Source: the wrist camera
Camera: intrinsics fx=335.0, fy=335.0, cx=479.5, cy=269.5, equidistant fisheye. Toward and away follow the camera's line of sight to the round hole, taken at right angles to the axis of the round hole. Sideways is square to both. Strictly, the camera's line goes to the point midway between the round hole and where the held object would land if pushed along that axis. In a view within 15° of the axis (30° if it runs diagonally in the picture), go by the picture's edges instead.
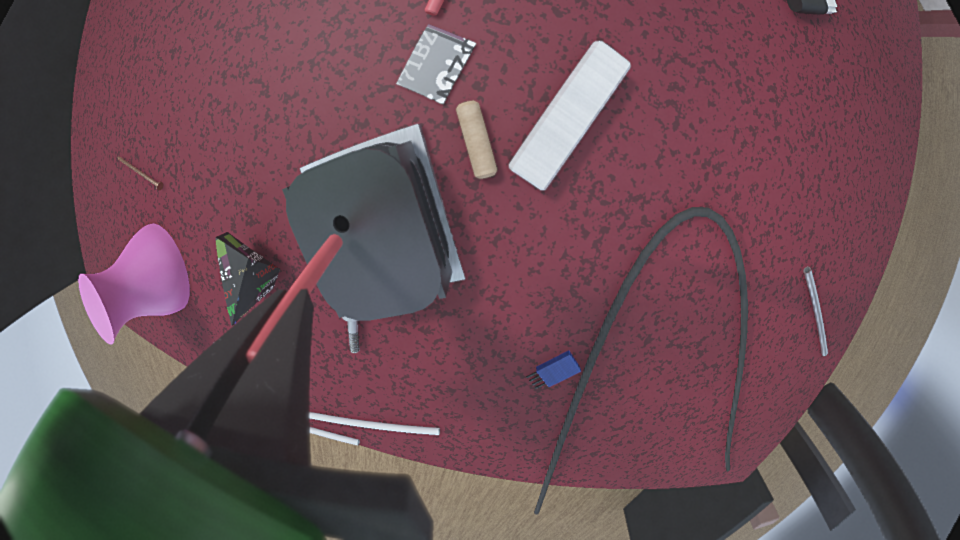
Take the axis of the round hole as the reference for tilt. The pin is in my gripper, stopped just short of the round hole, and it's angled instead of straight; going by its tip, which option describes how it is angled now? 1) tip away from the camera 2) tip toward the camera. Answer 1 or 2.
1
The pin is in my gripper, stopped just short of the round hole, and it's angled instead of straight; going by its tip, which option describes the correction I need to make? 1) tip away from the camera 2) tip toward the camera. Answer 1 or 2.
2
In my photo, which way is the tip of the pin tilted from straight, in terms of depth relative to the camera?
Away from the camera
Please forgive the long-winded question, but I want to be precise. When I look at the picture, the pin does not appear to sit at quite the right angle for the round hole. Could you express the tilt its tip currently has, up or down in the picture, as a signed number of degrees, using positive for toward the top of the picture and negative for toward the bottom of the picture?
+6°
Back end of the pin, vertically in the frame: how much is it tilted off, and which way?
6°, down
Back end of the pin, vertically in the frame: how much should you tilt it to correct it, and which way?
6°, up
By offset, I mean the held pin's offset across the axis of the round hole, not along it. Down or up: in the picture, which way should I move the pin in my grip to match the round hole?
up
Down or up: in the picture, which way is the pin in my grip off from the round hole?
down
